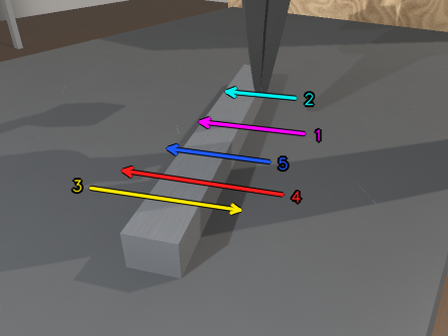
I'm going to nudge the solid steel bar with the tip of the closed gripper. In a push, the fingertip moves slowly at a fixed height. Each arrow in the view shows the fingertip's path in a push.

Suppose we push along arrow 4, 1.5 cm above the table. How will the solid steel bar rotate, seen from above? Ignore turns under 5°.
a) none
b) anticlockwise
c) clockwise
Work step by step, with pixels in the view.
The push goes from (282, 194) to (123, 170).
In the view, it goes mostly left.
The center of mass is at (224, 130). Projected to the push's height, it's at (224, 125).
The push's line passes below the center of mass.
Pushing left, below the center of mass, turns it clockwise.
Answer: c
